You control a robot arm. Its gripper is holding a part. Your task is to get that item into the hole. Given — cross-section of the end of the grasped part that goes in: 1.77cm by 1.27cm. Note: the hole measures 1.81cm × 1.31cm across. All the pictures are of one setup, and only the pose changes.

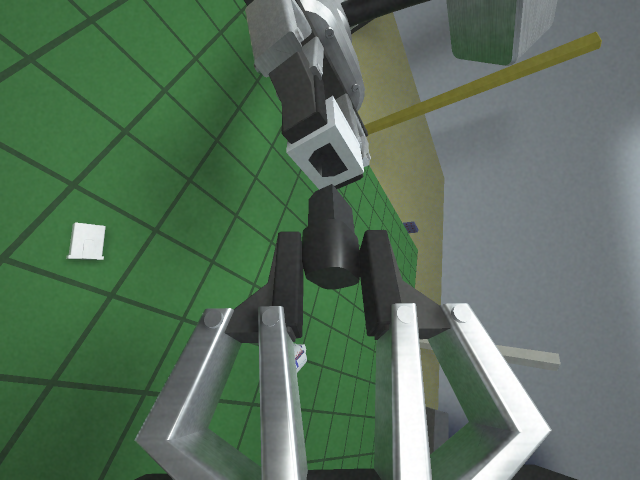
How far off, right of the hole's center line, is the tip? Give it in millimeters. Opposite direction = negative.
0
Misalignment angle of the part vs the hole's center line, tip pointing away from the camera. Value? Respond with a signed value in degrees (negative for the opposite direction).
0
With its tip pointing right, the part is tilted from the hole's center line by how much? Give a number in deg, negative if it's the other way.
0
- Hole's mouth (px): x=327, y=163
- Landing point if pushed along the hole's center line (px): x=327, y=163

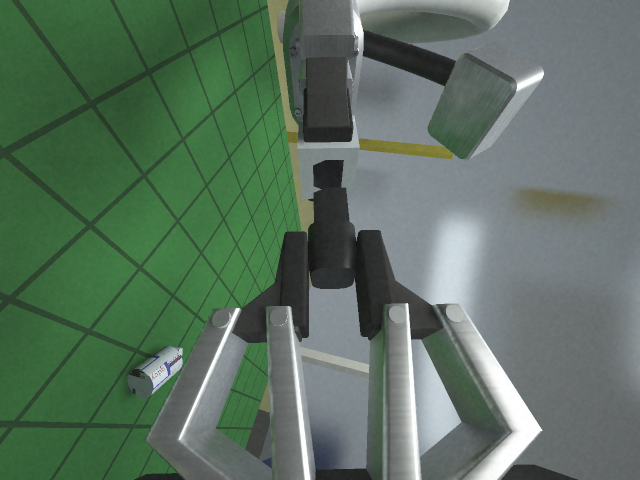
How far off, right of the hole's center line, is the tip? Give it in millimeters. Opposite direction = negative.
0
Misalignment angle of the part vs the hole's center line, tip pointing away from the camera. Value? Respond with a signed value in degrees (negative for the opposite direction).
0
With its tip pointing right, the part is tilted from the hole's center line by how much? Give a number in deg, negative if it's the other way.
0
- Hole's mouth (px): x=327, y=176
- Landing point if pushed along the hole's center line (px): x=327, y=176

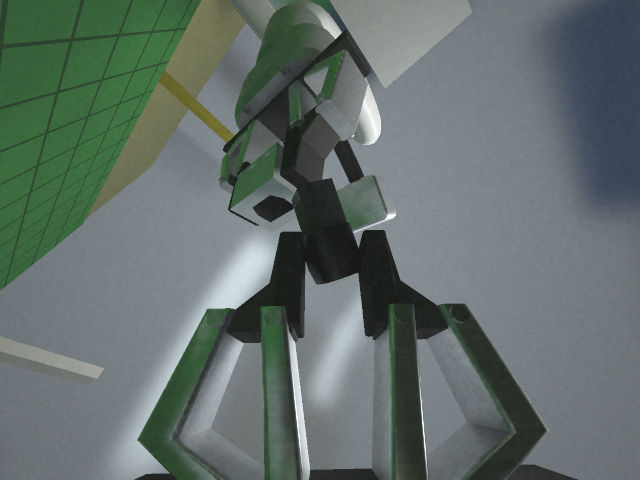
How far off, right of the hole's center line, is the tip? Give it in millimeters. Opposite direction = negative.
+15
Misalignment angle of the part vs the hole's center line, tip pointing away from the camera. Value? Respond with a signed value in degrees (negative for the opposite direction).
-22
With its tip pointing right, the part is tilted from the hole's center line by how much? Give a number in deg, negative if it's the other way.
-20
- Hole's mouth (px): x=272, y=208
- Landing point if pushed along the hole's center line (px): x=309, y=178

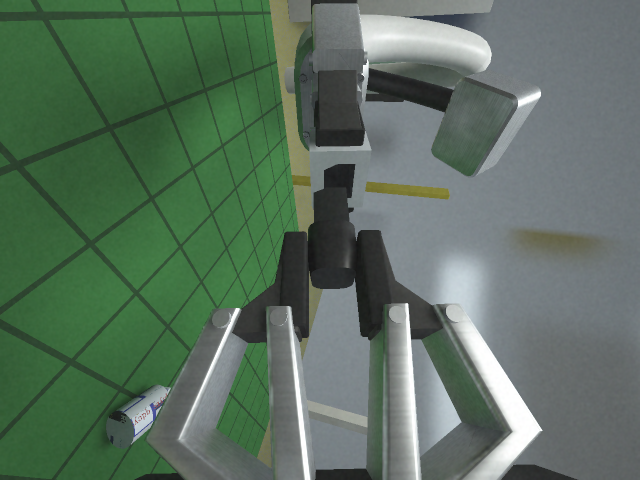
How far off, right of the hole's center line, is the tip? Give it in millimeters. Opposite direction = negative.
-5
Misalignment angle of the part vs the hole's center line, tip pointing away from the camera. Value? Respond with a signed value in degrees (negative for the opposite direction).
-9
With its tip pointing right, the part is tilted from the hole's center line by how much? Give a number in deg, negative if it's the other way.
+1
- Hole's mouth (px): x=338, y=182
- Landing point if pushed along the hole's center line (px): x=328, y=185

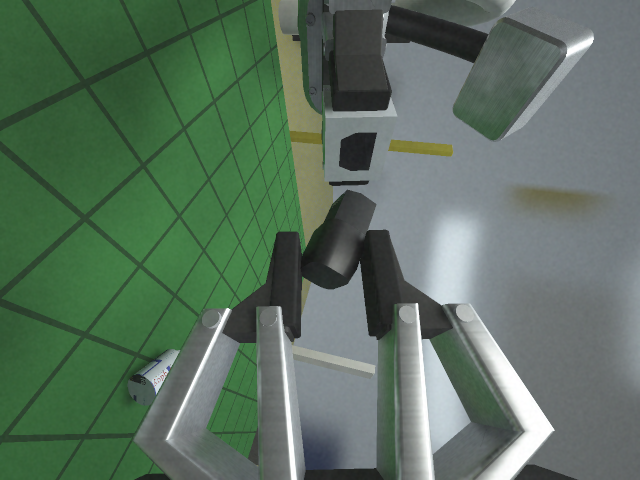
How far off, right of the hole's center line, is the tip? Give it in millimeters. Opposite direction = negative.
-5
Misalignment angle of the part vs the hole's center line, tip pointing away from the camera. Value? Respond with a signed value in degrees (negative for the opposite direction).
+6
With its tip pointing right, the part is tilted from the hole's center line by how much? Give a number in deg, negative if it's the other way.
+22
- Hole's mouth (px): x=356, y=153
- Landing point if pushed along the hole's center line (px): x=348, y=180
